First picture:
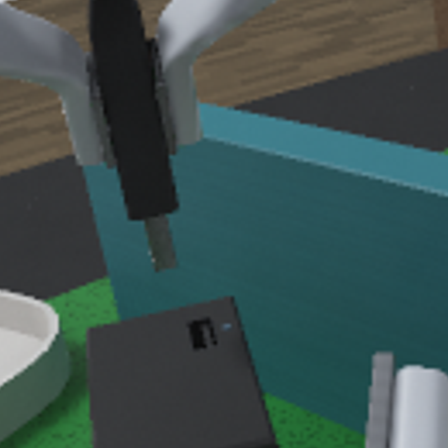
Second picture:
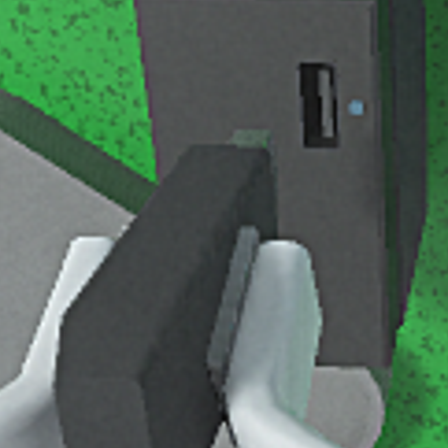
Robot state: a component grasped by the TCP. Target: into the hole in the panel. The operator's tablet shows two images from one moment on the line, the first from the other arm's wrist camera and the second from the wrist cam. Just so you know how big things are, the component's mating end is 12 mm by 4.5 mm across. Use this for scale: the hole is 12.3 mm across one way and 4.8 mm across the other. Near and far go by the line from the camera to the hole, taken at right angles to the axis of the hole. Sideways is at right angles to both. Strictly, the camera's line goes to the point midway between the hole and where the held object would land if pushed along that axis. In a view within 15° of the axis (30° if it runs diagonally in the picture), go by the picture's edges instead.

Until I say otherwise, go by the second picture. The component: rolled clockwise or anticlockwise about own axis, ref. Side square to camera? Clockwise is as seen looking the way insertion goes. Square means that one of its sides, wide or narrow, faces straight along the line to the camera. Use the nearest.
Anticlockwise

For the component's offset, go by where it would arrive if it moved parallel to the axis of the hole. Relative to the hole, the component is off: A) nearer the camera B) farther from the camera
B

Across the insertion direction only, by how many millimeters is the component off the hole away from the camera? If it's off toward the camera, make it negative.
+3.6 mm
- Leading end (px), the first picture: [164, 257]
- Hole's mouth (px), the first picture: [202, 333]
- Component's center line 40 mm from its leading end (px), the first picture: [122, 59]
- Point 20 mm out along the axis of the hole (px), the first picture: [182, 244]
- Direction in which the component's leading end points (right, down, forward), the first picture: [0.10, 0.87, 0.49]
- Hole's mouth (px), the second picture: [319, 106]
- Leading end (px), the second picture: [259, 174]
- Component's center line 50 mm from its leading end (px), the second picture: [122, 418]
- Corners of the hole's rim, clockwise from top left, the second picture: [298, 63], [334, 63], [338, 148], [304, 147]
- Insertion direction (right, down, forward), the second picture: [0.03, -0.44, 0.90]
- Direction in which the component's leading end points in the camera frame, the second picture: [0.03, -0.44, 0.90]
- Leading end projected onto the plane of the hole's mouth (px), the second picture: [290, 118]
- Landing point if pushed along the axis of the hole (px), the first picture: [183, 342]

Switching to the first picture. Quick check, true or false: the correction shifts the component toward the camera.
False

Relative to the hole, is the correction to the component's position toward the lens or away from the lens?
Away from the lens
